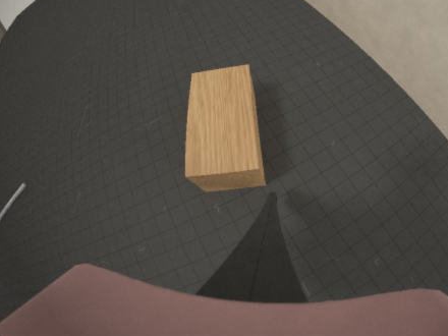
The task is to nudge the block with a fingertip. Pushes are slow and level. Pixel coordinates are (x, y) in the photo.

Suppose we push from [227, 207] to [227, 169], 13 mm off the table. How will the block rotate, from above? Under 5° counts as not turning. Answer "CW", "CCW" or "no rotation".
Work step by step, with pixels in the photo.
In the photo, it goes mostly up.
The center of mass is at [225, 127]. Projected to the push's height, it's at [227, 132].
The push's line passes through the center of mass.
Pushing up, through the center of mass, slides it with almost no turn.
Answer: no rotation
